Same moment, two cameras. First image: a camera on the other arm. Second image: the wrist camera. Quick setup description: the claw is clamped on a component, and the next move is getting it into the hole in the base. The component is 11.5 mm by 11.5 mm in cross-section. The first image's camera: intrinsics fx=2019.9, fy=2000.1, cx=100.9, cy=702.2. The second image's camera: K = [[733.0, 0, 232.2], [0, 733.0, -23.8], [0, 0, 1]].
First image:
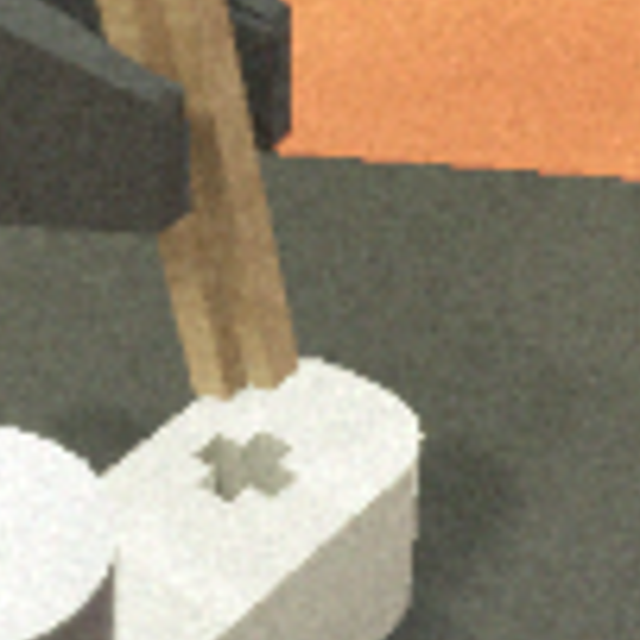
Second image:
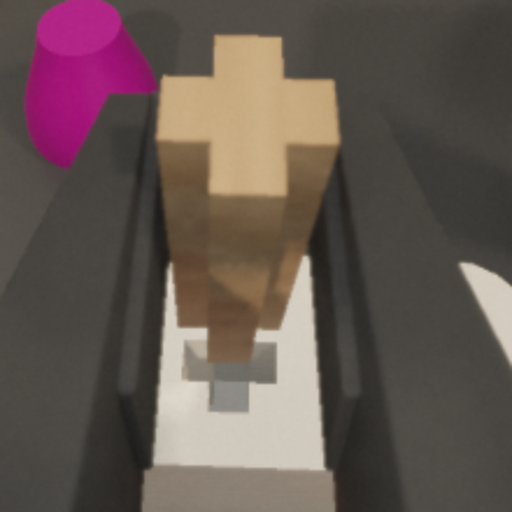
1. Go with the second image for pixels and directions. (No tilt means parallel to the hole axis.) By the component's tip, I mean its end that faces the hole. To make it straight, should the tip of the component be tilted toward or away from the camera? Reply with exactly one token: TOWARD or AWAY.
TOWARD

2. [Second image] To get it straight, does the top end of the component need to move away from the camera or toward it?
Away

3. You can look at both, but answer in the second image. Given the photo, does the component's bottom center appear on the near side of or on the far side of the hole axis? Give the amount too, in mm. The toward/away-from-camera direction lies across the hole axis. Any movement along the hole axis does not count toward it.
0 mm

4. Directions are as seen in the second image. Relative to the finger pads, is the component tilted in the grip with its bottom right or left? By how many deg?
2.1° left

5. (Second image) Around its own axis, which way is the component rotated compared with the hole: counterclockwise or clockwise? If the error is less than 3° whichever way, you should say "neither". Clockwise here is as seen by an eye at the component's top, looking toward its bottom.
neither

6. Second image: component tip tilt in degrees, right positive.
-1.6

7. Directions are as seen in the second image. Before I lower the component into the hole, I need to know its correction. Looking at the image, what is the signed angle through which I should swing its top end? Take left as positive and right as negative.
1.6°
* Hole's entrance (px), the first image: (245, 465)
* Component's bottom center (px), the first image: (244, 368)
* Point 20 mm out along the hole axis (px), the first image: (242, 325)
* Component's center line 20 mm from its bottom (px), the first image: (208, 206)
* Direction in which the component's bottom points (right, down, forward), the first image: [0.23, 0.71, 0.66]
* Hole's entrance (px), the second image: (229, 361)
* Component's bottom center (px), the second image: (229, 307)
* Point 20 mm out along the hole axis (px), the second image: (229, 282)
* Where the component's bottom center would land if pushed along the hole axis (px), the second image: (229, 360)
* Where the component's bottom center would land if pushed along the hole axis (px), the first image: (246, 465)

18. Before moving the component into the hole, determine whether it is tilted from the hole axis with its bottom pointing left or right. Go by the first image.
Right

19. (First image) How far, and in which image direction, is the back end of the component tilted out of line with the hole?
9.7° to the left
